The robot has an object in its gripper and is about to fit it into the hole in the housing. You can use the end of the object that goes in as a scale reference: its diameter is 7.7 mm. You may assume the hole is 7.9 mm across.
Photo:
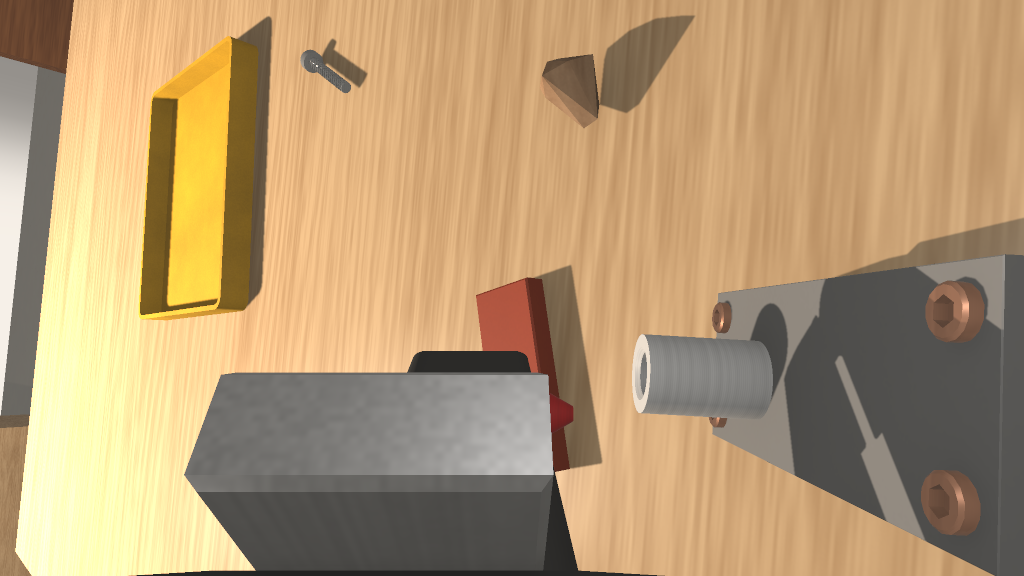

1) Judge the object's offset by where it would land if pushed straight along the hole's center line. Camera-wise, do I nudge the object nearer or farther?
farther

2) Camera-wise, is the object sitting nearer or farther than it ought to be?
nearer

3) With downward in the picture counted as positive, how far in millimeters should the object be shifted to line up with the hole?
-7.5 mm

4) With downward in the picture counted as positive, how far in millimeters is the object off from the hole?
+7.5 mm

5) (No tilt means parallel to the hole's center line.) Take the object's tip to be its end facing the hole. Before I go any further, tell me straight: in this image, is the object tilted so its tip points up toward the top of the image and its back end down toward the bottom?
Yes

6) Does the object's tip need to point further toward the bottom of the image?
Yes

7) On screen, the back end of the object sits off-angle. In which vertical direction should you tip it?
Up
